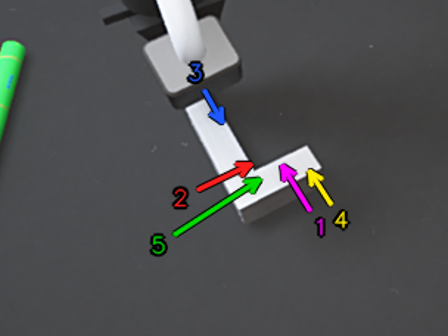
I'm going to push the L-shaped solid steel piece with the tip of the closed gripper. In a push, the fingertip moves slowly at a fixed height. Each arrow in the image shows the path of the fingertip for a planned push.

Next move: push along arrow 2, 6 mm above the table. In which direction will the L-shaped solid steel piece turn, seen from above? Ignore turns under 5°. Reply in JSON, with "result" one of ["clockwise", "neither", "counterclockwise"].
{"result": "neither"}
